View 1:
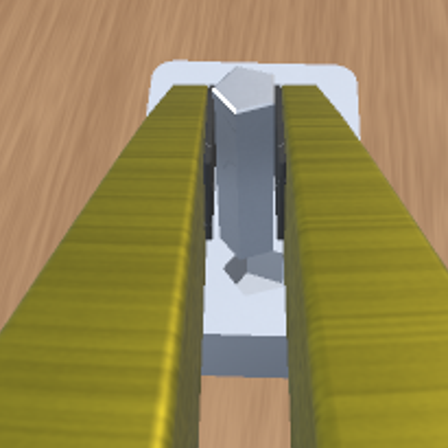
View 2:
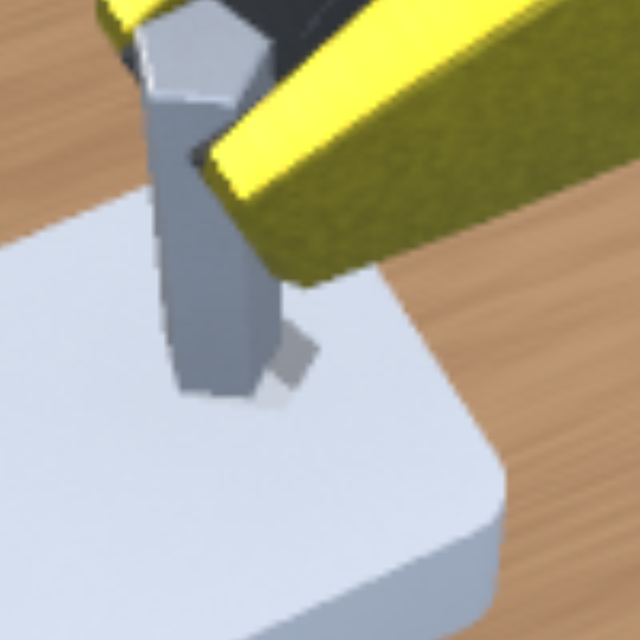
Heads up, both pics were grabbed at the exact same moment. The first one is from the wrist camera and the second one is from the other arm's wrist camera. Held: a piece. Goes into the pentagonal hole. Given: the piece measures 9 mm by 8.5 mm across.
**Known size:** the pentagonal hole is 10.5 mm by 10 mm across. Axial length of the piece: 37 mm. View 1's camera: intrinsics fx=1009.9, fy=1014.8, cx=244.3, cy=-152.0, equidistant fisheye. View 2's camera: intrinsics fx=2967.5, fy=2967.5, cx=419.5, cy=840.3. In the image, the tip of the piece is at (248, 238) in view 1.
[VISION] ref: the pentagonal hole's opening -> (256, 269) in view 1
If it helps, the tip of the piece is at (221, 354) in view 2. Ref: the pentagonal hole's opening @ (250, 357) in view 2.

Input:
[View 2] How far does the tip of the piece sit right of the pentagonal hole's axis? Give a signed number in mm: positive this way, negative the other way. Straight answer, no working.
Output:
-2.3

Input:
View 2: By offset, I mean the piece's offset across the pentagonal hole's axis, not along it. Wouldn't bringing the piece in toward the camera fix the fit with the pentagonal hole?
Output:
No

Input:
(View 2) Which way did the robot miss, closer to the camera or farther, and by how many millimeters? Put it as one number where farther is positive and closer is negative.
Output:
-2.6 mm
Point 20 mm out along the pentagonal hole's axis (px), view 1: (257, 199)
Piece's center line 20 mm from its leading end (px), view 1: (247, 163)
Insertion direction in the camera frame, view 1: [0.00, 0.83, 0.56]
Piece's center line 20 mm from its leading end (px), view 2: (210, 200)
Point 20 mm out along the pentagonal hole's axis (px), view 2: (244, 203)
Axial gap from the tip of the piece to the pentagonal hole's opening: 4.6 mm
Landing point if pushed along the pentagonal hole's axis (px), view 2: (222, 387)
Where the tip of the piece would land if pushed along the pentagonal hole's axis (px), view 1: (248, 253)
